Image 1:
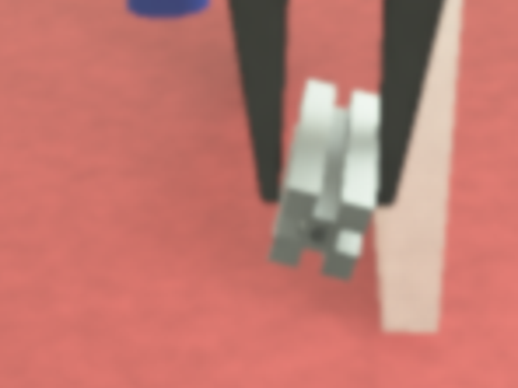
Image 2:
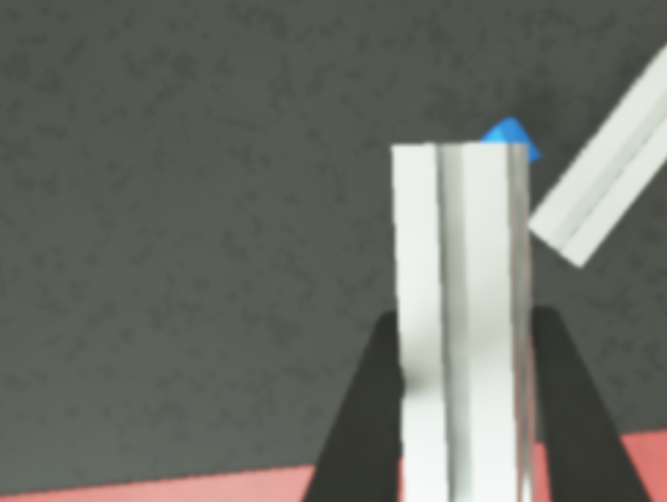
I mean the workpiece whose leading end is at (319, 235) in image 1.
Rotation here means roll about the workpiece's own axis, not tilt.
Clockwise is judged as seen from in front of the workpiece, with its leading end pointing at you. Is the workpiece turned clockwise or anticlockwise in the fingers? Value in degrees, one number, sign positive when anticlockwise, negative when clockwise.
-14

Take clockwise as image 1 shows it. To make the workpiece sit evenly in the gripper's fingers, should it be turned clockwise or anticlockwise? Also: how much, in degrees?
14 degrees anticlockwise

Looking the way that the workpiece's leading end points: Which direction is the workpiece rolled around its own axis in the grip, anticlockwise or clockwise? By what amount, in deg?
14 degrees anticlockwise
